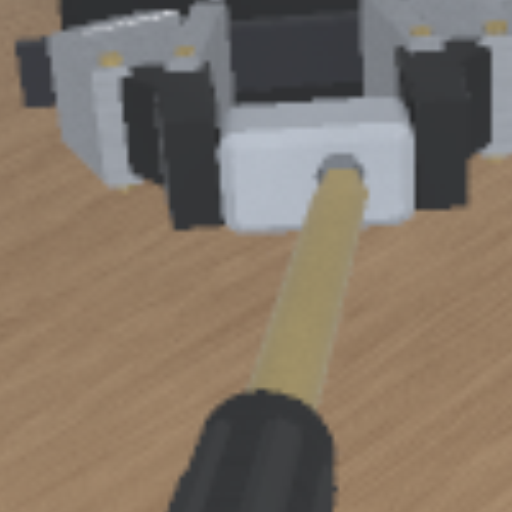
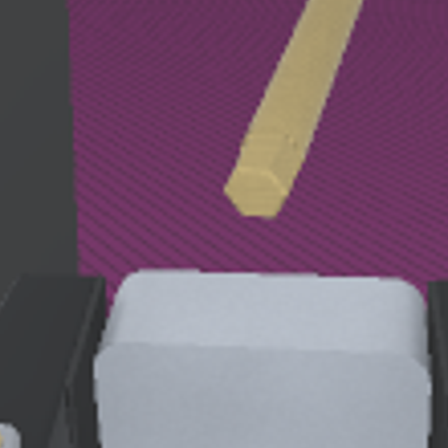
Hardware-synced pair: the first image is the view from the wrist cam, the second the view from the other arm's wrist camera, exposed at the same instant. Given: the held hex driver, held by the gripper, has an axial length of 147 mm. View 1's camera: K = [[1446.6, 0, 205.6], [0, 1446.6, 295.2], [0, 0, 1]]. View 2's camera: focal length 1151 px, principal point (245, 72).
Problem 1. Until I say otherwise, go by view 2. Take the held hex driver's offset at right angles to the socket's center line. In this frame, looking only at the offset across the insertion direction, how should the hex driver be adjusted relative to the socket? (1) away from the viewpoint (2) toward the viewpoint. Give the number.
1

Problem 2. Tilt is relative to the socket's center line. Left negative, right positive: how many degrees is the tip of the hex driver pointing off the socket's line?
-8°

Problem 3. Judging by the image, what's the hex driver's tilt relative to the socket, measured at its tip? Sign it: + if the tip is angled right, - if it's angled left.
-8°

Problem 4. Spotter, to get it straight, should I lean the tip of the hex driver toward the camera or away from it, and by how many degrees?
Toward the camera, 6°

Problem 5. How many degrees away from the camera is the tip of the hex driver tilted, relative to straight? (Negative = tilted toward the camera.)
6°
